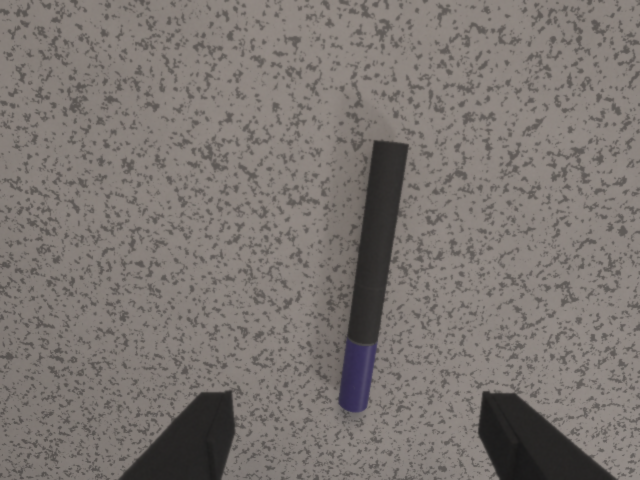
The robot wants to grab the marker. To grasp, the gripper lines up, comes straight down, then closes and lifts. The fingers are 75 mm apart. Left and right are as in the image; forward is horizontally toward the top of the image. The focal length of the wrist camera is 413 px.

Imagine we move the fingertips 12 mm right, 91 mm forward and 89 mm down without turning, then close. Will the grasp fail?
Yes

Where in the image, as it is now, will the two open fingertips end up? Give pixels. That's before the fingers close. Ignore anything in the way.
(292, 107) and (460, 105)
